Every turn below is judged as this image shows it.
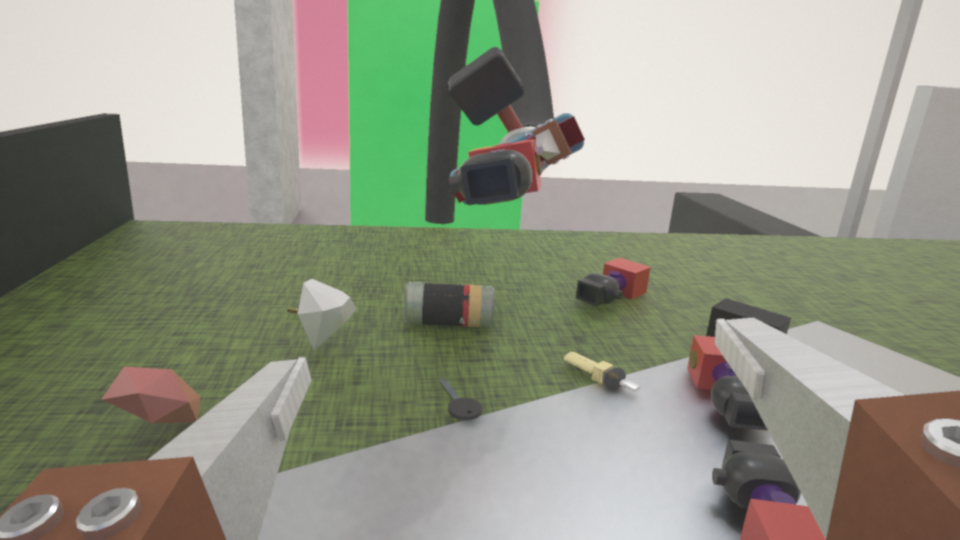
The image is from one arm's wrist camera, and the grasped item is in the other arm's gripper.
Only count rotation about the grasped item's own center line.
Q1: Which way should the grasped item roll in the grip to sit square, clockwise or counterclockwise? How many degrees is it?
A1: Counterclockwise, 17.5°
